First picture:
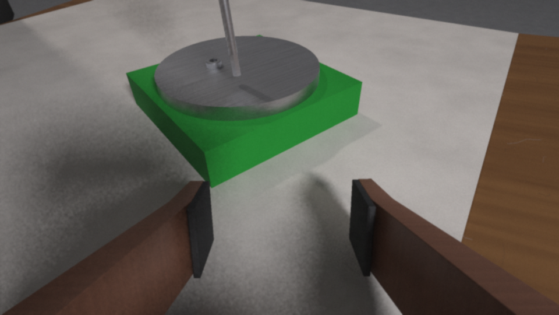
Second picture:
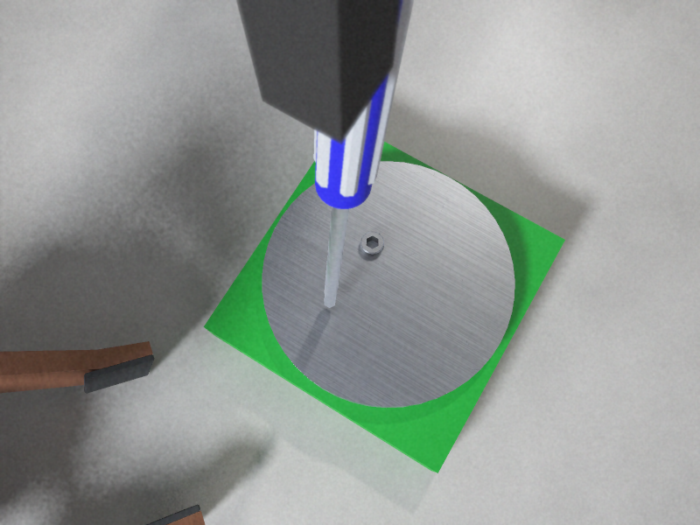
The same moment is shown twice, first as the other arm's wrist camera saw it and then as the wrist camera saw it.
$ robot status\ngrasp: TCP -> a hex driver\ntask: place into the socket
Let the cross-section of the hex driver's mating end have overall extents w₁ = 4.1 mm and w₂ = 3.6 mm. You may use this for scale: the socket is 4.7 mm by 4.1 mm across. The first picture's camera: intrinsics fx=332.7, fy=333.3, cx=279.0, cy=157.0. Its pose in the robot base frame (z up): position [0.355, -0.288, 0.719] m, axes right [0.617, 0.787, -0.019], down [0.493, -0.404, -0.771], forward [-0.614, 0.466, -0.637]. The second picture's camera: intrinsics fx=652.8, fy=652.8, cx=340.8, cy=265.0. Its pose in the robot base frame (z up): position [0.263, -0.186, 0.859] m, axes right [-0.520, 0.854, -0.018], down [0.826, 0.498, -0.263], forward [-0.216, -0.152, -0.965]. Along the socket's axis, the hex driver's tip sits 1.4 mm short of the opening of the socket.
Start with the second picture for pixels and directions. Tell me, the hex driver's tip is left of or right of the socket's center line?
left
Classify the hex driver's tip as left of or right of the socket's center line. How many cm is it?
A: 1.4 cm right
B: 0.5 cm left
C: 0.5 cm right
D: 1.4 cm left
D
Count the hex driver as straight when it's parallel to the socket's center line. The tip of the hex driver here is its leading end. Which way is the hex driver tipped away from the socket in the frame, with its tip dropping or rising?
dropping
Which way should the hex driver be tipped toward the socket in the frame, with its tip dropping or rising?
rising
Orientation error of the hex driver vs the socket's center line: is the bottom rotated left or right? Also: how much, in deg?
4 degrees left
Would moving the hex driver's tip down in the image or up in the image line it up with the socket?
up
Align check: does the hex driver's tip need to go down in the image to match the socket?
no
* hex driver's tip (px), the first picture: (237, 75)
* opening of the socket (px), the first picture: (213, 60)
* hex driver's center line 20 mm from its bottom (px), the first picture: (229, 30)
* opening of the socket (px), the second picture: (372, 242)
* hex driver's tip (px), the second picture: (329, 302)
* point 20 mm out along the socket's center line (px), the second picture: (374, 223)
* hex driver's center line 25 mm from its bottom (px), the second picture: (332, 274)
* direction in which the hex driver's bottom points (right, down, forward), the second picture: [-0.05, 0.38, 0.93]
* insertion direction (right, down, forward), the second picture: [0.02, 0.26, 0.96]
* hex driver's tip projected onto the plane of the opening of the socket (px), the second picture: (329, 303)
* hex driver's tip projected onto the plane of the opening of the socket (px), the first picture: (237, 78)
